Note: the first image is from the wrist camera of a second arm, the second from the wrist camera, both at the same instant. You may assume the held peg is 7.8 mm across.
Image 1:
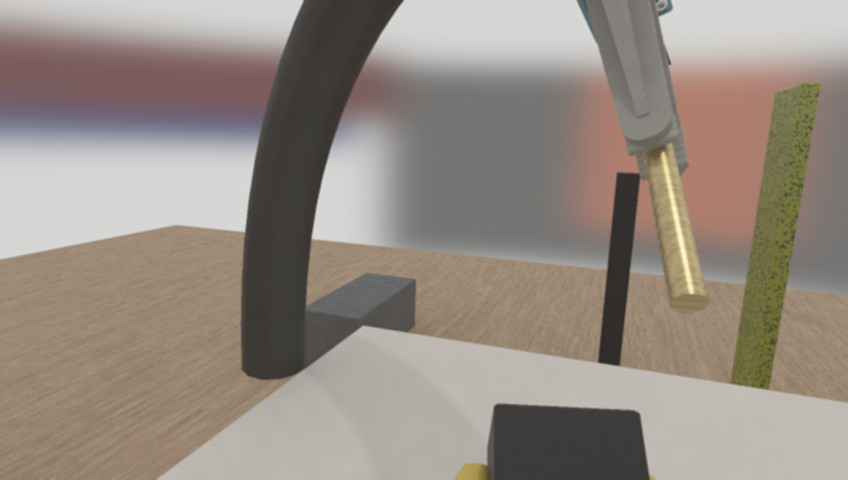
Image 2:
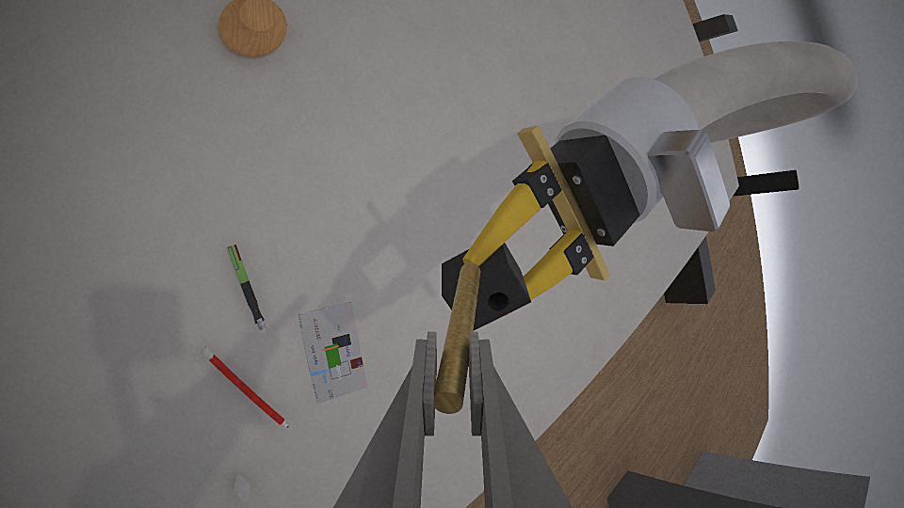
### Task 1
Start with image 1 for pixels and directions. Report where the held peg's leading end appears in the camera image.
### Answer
(688, 303)

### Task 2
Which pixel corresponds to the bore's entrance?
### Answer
(535, 423)

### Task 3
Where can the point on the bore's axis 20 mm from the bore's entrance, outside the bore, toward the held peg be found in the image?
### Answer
(531, 330)

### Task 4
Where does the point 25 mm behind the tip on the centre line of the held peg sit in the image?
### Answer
(671, 218)

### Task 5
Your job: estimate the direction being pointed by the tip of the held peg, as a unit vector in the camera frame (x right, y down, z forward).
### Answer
[-0.14, 0.77, -0.63]

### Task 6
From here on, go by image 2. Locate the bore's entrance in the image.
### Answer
(498, 302)

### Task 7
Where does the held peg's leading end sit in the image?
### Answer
(470, 272)

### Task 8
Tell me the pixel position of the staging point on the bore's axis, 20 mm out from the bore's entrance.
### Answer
(503, 326)

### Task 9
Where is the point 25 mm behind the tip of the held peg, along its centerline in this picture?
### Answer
(464, 306)

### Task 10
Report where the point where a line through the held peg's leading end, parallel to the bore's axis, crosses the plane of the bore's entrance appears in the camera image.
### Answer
(467, 243)

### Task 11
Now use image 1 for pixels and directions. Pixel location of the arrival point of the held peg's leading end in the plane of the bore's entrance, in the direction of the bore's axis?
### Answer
(717, 430)

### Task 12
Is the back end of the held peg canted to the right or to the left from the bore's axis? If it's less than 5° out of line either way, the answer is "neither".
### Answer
neither

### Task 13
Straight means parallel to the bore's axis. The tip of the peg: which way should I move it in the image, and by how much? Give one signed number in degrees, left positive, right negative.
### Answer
-2°

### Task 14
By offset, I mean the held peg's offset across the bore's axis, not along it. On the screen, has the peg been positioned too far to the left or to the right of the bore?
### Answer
It has been positioned too far to the right.

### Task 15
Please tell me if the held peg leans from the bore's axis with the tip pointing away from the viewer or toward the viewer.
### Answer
toward

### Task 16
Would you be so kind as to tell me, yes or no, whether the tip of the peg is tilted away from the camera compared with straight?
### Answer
No

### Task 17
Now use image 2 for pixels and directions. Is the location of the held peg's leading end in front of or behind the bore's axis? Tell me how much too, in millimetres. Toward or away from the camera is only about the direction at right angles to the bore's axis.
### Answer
33 mm in front
